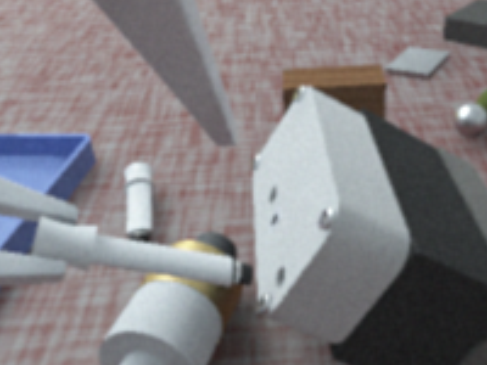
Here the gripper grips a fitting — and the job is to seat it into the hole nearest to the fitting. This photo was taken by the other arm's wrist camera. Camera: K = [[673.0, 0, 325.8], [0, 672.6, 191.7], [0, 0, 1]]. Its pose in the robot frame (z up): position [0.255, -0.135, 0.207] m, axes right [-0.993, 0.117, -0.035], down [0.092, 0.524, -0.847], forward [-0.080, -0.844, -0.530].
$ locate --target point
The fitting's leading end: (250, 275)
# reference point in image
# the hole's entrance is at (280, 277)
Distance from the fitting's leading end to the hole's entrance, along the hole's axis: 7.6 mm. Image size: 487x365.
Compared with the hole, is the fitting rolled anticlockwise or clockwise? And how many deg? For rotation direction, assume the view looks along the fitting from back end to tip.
Hard to tell from this view: somewhere between 32° clockwise and 11° anticlockwise. A closer look or another angle would help.
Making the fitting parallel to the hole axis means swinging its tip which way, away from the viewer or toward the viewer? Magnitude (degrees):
away, 5°
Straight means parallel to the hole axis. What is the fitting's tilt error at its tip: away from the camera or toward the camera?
The tip is off by 5° toward the camera.
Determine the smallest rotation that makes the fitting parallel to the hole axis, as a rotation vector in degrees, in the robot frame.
[2, -13, -3]
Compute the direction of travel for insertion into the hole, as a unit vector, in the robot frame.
[-0.82, 0.00, -0.57]
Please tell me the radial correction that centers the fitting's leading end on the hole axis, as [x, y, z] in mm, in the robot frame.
[-2.7, 2.3, 4.0]
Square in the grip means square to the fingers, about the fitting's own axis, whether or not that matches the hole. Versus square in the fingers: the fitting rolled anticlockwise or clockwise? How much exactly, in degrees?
Can't tell exactly from this view: probably between 4° clockwise and 38° anticlockwise. A closer look or another angle would help.
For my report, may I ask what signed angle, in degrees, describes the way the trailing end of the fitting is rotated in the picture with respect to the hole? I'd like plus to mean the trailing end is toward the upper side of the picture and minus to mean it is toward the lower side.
-12°
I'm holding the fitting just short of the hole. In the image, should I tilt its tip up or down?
Down
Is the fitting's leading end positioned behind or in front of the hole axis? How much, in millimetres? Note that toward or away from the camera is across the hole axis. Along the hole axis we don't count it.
behind, 4.6 mm
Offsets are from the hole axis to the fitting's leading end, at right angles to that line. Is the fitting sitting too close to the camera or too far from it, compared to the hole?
Too far
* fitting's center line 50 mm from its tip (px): (84, 247)
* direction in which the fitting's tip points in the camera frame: [0.93, 0.20, 0.32]
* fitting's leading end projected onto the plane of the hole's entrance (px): (272, 283)
